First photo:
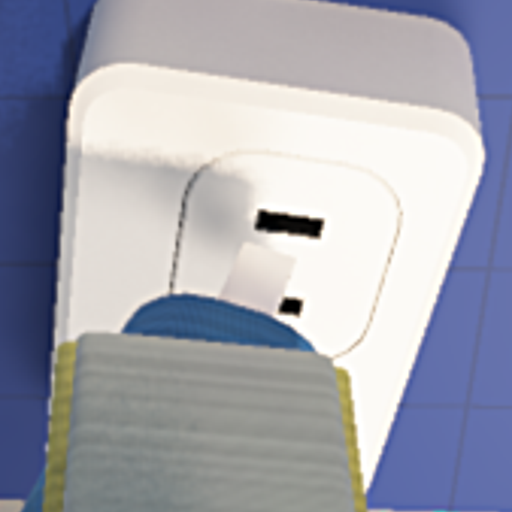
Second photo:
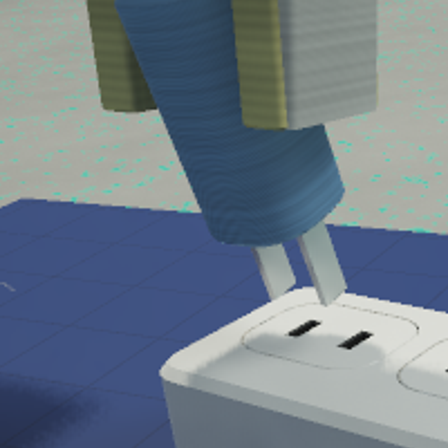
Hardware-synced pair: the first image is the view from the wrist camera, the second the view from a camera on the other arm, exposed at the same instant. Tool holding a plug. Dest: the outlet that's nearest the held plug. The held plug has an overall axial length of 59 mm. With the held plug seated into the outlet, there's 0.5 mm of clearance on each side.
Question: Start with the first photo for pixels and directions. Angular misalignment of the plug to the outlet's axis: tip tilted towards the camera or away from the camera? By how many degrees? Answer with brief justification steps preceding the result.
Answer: Tip at [260, 297]
10 mm back along its center line: [238, 347]
If it were straight, that would be at [256, 356]
The difference has a component of 7.2 px towards the camera
At about 6.51 px/mm, that's 7.2 / 6.51 = 1.1 mm
Its tail end leans asin(1.1 / 10) = 6° that way, so its tip points away from the camera
Answer: 6 degrees away
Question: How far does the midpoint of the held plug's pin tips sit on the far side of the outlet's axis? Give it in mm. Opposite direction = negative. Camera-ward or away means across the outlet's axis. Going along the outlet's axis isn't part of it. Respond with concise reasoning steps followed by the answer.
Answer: The first photo: tip at [260, 297], outlet at [280, 265]
The second photo: tip at [309, 295], outlet at [329, 334]
Let g be the gap along the axis, d the offset away from the first photo's camera, and s the offset to the right in the first photo
s ≈ -2.2 mm
In the first photo it looks 3.8 mm out along the axis: 0.64 g + 0.77 d + 0.01 s = 3.8
In the second photo it looks 7.6 mm out along the axis: 0.92 g - 0.22 d + 0.33 s = 7.6
Solving: g = 8.5 mm, d = -2.1 mm
Answer: -2.1
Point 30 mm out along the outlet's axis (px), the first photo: [271, 446]
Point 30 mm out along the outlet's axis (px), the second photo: [311, 178]
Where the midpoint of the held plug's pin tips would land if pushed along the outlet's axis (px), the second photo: [314, 337]
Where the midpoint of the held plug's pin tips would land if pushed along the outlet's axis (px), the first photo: [262, 250]
